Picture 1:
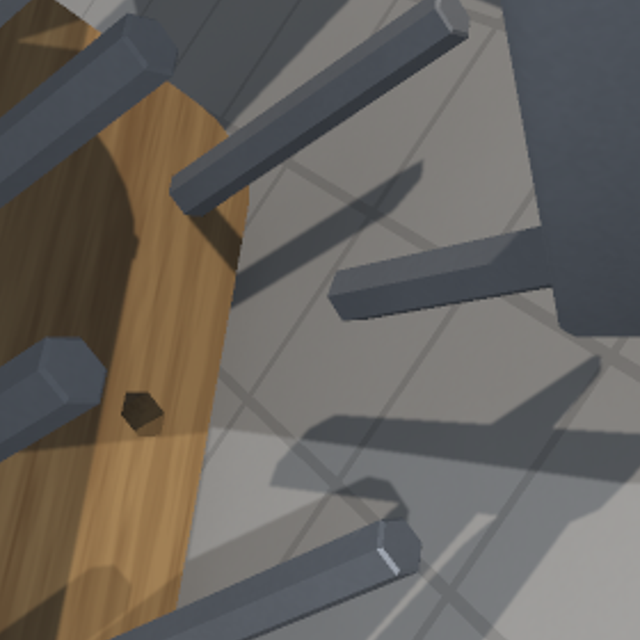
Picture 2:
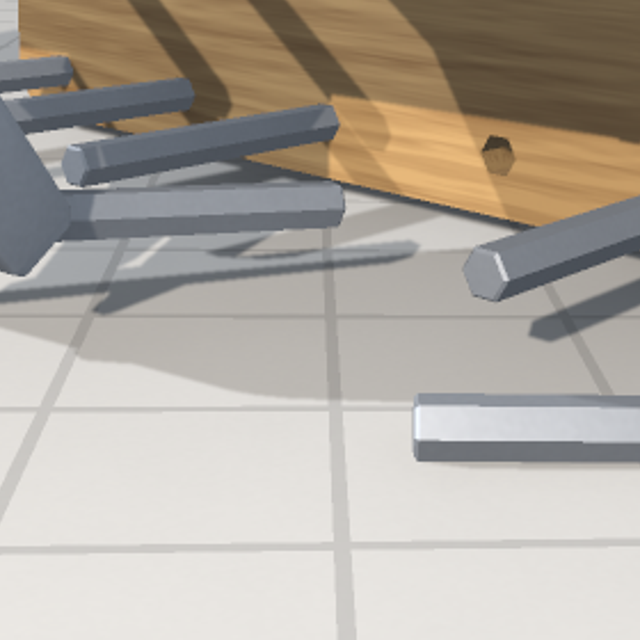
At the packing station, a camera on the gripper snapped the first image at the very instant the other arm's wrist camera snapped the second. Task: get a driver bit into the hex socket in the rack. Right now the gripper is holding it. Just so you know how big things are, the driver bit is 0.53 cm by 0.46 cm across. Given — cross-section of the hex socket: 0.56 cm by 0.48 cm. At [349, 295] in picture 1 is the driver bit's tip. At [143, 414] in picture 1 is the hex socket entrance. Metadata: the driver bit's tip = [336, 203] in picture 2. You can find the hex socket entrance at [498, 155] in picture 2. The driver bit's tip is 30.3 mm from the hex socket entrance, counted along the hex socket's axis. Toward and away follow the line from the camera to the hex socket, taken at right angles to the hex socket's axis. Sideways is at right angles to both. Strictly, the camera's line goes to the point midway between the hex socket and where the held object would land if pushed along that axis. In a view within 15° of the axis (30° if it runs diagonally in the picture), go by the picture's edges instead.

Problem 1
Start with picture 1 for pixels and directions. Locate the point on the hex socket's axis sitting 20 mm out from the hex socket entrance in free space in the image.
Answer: [269, 342]
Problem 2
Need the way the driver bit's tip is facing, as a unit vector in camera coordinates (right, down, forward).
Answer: [-0.69, -0.02, 0.72]
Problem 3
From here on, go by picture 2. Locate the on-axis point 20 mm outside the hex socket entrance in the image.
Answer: [392, 180]
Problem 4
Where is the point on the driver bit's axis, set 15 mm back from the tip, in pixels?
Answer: [204, 209]
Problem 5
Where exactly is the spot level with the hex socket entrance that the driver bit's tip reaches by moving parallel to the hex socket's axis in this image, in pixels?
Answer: [504, 163]
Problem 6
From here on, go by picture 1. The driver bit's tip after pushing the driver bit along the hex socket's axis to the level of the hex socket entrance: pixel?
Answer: [151, 409]
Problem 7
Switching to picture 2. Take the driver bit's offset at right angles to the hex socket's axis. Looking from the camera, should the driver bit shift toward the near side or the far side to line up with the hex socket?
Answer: Far side
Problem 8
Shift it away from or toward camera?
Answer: Away
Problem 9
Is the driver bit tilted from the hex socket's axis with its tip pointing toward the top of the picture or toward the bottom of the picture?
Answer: down
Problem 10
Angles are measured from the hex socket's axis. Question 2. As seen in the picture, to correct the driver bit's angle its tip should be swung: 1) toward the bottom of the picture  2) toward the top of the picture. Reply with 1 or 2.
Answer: 2
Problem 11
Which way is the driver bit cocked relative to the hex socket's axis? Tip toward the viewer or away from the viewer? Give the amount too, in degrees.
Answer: 19° toward
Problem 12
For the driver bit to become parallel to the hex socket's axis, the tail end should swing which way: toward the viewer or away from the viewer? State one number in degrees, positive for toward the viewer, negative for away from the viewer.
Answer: 19
